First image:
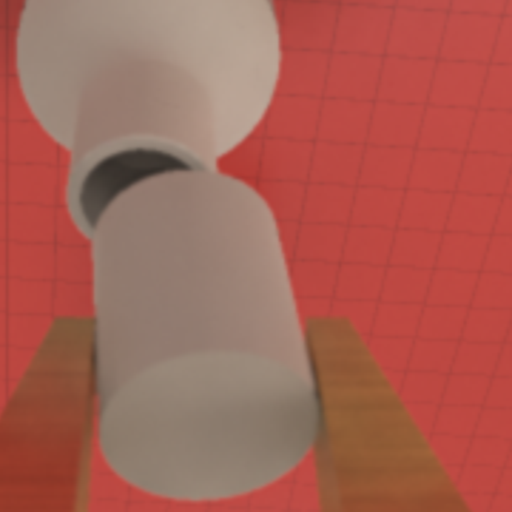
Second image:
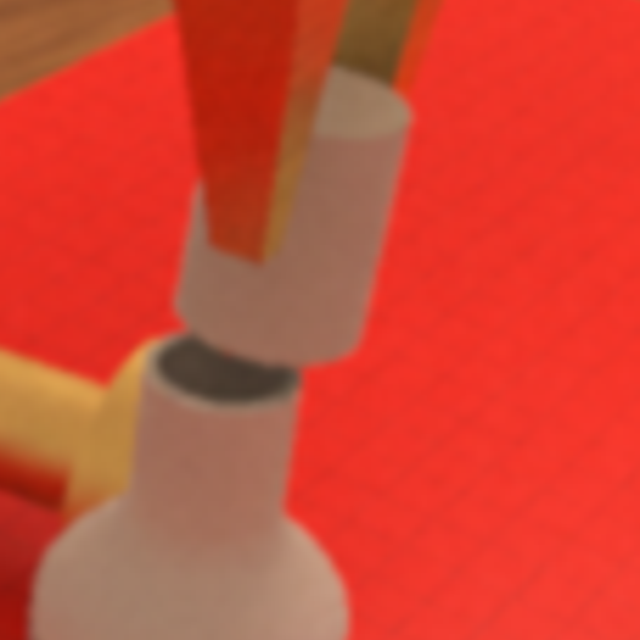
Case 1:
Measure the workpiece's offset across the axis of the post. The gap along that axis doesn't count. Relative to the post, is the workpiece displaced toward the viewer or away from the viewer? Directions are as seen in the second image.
Away from the viewer

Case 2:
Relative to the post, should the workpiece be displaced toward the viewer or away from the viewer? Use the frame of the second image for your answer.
Toward the viewer

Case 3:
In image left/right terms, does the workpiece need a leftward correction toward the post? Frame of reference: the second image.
Yes

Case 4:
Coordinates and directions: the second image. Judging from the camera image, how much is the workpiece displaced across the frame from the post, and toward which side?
4.3 mm toward the right

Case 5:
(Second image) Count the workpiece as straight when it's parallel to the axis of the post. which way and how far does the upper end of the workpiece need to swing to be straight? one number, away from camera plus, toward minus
-3°

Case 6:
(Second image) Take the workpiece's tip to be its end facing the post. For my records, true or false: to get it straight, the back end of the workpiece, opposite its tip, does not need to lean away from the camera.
True

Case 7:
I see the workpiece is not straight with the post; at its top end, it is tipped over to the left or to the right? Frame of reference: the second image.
It is tipped to the right.

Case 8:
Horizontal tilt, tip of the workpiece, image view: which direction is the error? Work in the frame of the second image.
Left
